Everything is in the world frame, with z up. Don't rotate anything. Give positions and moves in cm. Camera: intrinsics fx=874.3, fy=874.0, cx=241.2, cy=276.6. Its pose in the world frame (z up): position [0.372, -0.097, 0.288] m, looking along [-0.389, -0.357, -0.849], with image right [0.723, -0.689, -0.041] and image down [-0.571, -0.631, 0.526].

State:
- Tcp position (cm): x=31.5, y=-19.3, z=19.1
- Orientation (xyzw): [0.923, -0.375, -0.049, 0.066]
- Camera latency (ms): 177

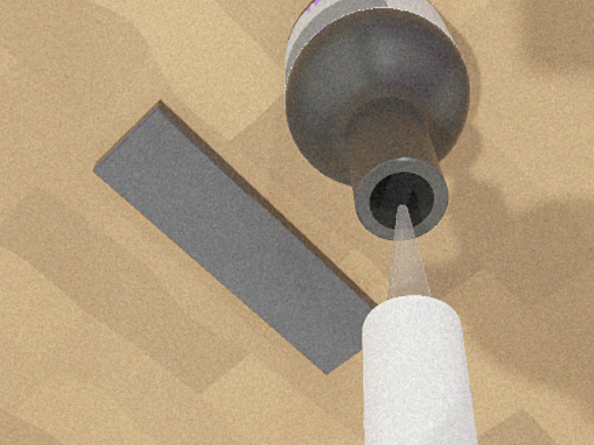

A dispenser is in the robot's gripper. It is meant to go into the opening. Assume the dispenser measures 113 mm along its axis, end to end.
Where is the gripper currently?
x=31.5, y=-19.3, z=19.1

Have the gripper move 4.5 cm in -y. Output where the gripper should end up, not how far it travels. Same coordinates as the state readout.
x=31.5, y=-23.8, z=19.1
